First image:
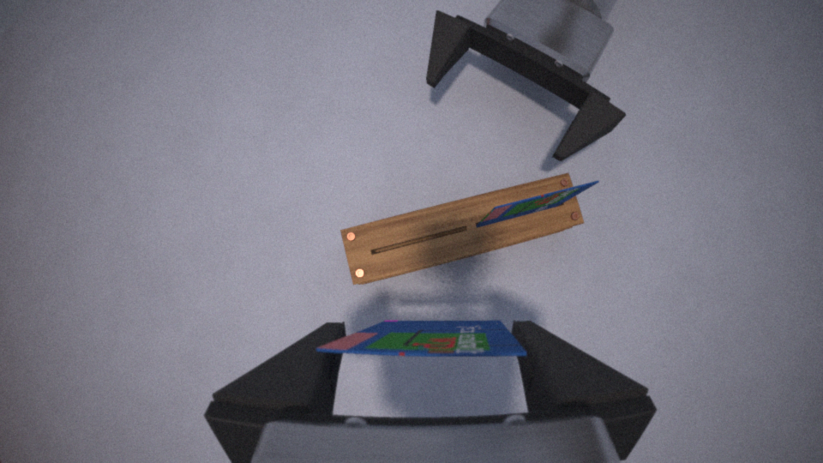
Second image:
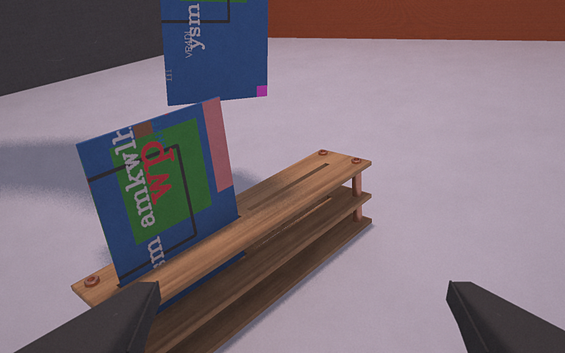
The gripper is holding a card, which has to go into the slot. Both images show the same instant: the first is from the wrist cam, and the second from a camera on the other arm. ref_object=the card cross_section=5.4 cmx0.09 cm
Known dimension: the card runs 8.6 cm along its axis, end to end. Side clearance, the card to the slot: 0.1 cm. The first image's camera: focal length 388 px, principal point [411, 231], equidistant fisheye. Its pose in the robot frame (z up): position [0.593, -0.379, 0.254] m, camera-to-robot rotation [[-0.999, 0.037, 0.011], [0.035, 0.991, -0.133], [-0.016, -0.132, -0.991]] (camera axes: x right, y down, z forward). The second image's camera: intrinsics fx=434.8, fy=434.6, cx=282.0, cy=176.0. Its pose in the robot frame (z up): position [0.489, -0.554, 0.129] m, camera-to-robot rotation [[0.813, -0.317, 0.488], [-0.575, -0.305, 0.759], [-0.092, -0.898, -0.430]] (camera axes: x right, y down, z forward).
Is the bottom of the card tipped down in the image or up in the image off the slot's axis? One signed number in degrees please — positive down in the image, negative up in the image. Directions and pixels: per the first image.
0
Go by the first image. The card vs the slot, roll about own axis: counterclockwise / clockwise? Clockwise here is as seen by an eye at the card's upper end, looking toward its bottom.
clockwise
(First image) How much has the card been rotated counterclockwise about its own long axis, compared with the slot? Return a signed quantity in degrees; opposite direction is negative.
-14
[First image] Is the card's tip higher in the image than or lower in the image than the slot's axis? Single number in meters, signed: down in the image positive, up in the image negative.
0.042
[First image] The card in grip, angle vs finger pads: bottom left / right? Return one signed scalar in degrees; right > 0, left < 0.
8
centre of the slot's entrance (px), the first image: [419, 240]
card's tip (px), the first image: [442, 321]
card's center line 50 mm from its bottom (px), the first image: [431, 335]
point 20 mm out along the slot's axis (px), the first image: [419, 235]
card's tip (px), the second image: [220, 100]
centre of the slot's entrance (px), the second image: [291, 184]
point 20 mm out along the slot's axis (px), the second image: [288, 145]
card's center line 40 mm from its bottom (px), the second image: [218, 15]
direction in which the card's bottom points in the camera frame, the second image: [-0.02, 0.93, 0.37]
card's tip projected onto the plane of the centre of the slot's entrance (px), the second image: [230, 164]
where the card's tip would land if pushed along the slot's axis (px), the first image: [438, 315]
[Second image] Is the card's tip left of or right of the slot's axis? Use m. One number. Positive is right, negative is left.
-0.029
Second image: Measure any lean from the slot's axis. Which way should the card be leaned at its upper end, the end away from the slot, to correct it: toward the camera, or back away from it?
Toward the camera
